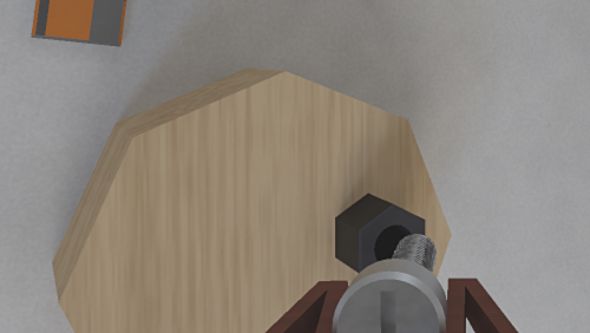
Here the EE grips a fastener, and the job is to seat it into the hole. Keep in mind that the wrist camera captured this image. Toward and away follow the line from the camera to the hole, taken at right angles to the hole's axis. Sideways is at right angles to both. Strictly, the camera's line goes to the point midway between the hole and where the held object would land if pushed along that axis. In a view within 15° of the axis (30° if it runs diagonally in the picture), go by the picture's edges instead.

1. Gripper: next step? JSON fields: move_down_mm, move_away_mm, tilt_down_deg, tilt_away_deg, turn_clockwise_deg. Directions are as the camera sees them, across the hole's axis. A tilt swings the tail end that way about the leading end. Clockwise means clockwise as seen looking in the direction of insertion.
{"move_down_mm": 0.6, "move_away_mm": -0.4, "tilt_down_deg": -15, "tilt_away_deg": 30, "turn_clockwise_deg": 0}
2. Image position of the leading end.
(416, 254)
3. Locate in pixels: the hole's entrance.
(394, 246)
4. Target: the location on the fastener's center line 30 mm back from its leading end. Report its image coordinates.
(397, 306)
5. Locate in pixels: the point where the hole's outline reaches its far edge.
(410, 254)
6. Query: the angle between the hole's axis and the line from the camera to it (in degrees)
30°
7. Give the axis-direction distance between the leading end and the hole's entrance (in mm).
8.0 mm
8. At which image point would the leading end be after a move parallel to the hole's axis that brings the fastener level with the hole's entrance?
(397, 244)
